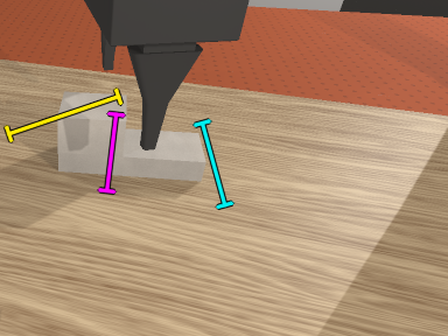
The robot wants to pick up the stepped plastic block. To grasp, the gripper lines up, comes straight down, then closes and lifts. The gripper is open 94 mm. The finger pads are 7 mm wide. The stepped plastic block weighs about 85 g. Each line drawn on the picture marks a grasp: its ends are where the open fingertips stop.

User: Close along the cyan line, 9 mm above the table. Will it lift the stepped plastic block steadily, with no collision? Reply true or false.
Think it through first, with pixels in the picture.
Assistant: Open fingertips: (224, 205) and (202, 123)
Way in: clear.
Between the pads: nothing. They close 4 mm to the side of it.
Answer: false
